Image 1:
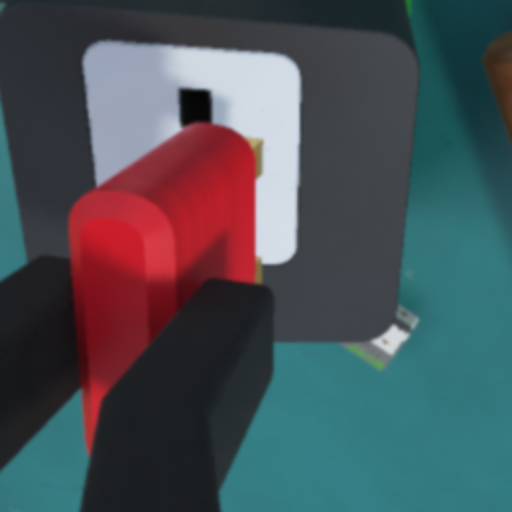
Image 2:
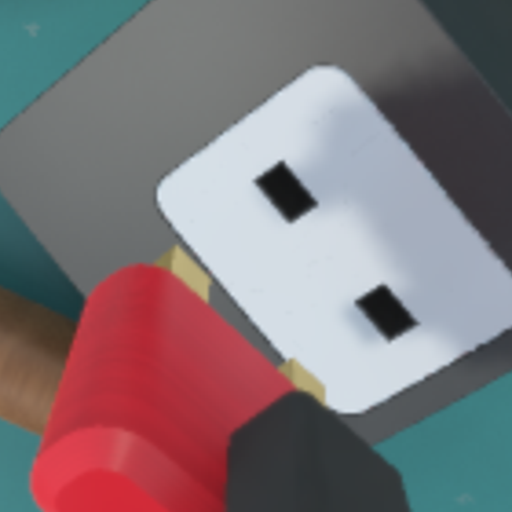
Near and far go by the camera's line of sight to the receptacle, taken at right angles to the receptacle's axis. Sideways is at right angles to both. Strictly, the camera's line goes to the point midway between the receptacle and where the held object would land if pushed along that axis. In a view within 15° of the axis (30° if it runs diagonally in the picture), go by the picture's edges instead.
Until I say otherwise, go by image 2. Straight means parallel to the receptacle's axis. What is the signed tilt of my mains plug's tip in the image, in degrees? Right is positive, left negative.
-15°

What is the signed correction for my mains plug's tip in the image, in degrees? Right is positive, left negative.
15°

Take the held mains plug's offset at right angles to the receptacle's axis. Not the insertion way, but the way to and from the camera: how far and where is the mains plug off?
9 mm too far from the camera

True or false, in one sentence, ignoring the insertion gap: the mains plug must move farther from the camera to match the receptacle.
False, it must not move farther from the camera.

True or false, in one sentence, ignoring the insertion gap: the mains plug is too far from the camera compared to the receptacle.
True, it is too far from the camera.

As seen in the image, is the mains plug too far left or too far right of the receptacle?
Too far left

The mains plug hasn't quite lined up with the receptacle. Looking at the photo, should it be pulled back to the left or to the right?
It should be pulled back to the right.

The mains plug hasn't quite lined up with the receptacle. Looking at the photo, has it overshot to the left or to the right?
It has overshot to the left.

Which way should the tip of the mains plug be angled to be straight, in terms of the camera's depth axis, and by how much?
Toward the camera, 11°

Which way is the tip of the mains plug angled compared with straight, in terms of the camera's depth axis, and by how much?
Away from the camera, 11°

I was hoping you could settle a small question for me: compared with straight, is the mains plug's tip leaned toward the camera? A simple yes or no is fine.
No
